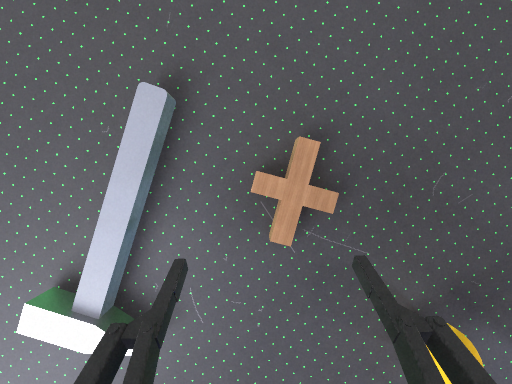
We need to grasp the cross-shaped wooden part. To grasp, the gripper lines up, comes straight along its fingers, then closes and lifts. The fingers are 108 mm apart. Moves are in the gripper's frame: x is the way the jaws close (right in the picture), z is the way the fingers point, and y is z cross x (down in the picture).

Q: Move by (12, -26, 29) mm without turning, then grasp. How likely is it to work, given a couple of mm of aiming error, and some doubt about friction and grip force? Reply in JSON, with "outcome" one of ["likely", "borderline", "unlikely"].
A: {"outcome": "borderline"}

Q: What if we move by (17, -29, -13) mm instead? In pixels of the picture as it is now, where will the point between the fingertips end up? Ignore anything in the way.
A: (305, 241)

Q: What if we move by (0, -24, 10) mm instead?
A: (270, 223)

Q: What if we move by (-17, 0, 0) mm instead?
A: (244, 262)

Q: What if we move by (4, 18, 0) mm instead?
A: (276, 280)
